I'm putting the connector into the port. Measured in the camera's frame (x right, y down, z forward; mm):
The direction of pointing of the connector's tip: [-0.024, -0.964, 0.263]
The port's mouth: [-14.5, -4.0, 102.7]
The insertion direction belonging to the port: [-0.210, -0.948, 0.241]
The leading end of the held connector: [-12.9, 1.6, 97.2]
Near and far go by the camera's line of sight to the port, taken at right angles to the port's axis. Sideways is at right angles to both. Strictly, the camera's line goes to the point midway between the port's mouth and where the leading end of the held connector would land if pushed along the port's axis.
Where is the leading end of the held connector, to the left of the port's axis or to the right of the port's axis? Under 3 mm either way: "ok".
ok
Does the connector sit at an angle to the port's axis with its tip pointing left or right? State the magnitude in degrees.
11° right
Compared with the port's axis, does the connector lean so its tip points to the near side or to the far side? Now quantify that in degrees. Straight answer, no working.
0°
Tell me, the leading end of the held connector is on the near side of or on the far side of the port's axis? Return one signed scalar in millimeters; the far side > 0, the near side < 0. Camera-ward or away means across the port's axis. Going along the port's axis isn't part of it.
-4.0
